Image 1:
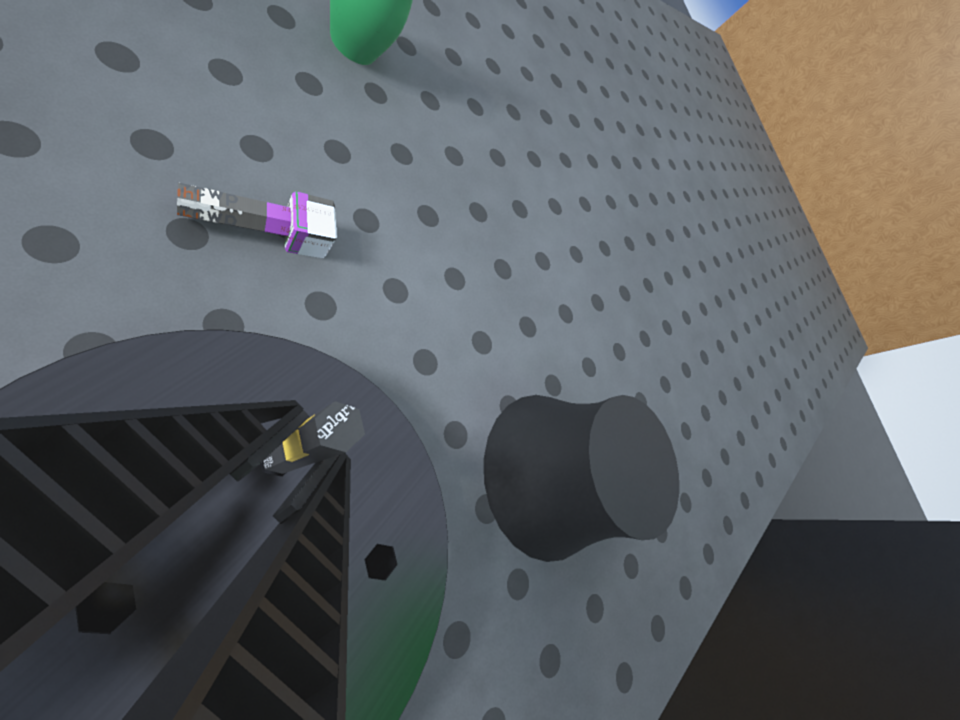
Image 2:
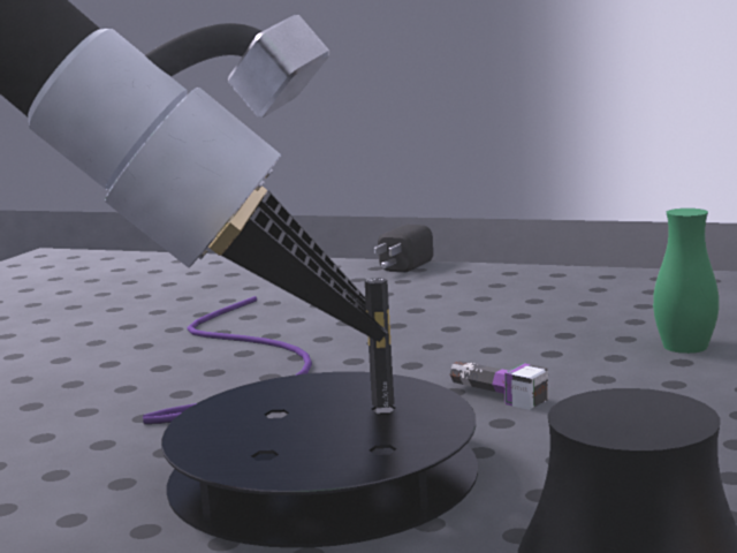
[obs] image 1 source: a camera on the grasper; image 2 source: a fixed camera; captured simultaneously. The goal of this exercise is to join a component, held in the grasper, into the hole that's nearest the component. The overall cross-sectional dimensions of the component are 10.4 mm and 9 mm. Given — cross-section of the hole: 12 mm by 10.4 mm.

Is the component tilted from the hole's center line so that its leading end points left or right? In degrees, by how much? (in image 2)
0°

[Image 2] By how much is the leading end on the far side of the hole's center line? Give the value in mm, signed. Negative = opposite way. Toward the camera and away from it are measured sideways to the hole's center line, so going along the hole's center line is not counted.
0
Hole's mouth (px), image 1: x=278, y=457
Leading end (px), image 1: x=279, y=456
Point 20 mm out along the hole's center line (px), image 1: x=293, y=449
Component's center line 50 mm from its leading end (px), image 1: x=327, y=433
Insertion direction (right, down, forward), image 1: [-0.57, 0.28, 0.77]
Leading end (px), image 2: x=383, y=404
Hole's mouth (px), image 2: x=383, y=408
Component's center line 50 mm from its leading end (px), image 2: x=377, y=299
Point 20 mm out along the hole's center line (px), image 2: x=381, y=367
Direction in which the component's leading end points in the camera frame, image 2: [0.06, 0.97, 0.24]
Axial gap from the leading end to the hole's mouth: 2 mm
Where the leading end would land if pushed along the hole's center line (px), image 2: x=383, y=408
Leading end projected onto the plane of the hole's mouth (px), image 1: x=278, y=457
